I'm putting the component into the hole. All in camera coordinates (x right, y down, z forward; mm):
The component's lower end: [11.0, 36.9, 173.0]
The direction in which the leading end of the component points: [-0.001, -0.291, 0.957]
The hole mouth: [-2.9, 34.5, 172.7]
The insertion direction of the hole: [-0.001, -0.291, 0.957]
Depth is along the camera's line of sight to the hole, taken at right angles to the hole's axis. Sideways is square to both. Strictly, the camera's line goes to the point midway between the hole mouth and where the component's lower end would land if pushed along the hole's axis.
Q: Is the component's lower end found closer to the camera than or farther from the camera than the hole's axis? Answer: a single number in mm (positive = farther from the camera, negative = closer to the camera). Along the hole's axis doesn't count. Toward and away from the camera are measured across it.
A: 3.1
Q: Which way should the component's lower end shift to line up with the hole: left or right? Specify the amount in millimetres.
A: 13.8 mm left
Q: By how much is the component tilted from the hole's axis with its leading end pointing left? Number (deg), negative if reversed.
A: 0
